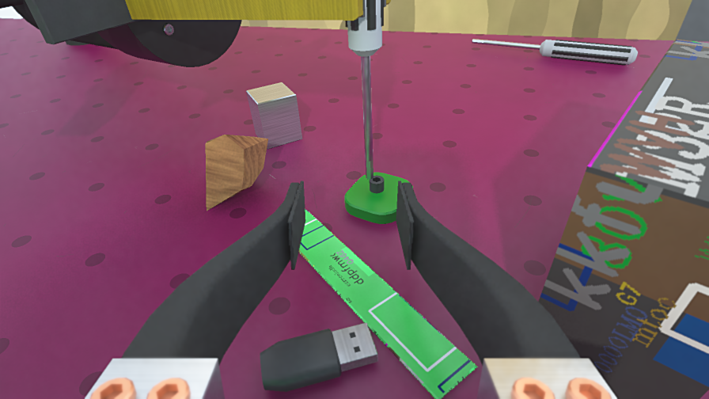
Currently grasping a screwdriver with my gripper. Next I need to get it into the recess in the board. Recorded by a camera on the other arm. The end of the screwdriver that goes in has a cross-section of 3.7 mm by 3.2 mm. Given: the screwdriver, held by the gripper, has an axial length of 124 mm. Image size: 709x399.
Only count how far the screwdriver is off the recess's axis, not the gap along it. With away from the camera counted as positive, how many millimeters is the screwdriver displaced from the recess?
1.5 mm
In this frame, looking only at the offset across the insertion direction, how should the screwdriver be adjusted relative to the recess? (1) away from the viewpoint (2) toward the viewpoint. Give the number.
2
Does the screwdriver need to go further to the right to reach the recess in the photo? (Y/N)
Y
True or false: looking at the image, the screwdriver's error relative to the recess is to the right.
False
